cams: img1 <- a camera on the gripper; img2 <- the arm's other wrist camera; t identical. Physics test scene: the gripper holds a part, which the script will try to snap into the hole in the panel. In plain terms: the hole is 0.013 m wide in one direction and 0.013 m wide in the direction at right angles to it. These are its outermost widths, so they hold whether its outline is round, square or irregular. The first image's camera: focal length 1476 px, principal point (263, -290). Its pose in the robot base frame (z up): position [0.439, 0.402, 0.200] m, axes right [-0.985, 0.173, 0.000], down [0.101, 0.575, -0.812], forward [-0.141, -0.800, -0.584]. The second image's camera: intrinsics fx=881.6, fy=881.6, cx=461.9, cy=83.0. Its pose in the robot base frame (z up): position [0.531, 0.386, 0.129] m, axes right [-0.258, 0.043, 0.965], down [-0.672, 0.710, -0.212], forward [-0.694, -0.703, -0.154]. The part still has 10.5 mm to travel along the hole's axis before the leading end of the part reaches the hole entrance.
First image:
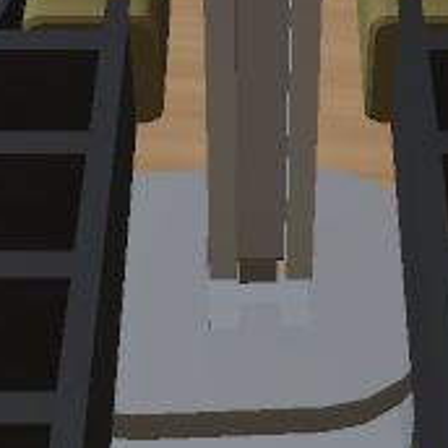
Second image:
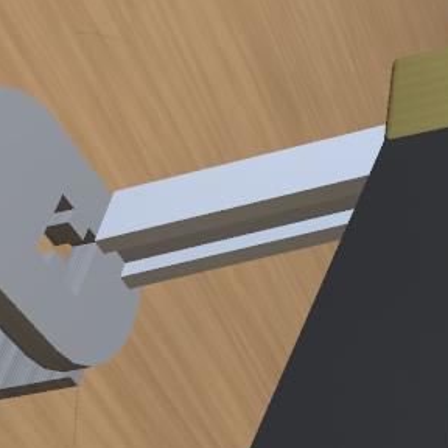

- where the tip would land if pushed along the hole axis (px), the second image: (68, 250)
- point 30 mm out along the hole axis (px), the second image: (225, 213)
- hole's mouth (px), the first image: (258, 279)
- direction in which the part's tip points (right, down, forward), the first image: [-0.01, 0.84, 0.54]
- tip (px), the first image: (261, 237)
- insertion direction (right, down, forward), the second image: [-0.97, 0.21, 0.15]
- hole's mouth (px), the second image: (69, 245)

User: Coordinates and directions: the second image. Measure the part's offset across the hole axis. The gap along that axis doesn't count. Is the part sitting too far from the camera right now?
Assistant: No

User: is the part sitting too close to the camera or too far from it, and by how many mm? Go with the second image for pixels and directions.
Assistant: too close to the camera, 1 mm

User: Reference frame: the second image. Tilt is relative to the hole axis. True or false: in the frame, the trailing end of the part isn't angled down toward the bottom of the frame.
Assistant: True

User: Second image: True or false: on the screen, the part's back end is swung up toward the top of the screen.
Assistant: True
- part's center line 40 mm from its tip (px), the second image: (338, 187)
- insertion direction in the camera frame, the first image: [0.00, 0.81, 0.58]
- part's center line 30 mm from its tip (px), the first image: (262, 62)
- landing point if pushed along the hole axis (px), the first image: (261, 287)
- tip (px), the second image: (121, 239)
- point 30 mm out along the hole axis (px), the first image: (258, 127)
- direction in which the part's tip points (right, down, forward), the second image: [-0.97, 0.24, 0.10]

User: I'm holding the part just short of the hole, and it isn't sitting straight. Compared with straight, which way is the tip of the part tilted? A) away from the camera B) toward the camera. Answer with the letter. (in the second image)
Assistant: B

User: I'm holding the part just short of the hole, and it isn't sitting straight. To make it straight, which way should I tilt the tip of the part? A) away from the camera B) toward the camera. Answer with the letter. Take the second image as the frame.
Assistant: A

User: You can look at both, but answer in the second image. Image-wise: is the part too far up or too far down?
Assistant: Too far down

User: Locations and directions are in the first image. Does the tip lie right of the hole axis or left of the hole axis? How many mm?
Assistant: 0 mm
